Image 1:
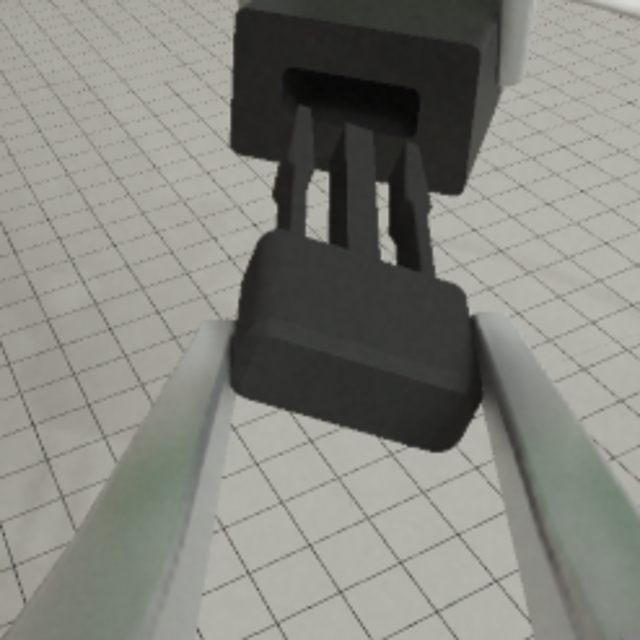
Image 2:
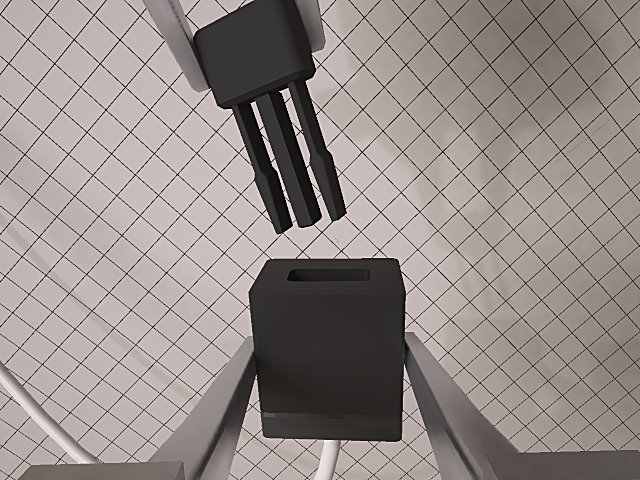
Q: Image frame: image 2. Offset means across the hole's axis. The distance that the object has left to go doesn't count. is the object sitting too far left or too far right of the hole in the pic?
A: too far left

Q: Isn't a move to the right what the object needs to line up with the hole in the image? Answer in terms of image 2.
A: Yes

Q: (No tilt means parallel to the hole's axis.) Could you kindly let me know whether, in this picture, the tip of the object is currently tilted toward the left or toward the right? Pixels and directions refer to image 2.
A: The tip is tilted toward the right.

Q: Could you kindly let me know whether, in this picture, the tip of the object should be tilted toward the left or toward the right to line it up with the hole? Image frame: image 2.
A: The tip should be tilted toward the left.

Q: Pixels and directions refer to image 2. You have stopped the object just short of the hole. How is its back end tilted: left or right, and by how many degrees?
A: Left, 16°

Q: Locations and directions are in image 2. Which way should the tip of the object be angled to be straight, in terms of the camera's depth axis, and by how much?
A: Away from the camera, 5°
